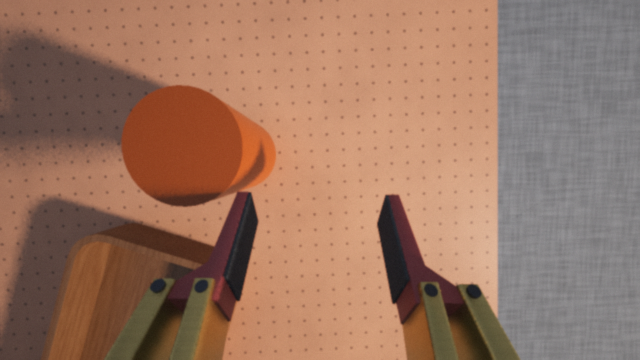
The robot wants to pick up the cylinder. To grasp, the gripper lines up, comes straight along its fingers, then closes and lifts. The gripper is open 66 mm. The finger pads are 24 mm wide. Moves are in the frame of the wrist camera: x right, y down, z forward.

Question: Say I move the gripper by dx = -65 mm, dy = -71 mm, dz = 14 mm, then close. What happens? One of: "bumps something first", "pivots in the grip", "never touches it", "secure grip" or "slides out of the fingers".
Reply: secure grip

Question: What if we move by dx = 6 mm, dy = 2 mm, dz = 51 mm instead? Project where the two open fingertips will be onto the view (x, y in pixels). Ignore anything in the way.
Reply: [281, 202] and [371, 203]

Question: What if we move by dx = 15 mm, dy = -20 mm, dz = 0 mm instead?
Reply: [284, 168] and [409, 171]
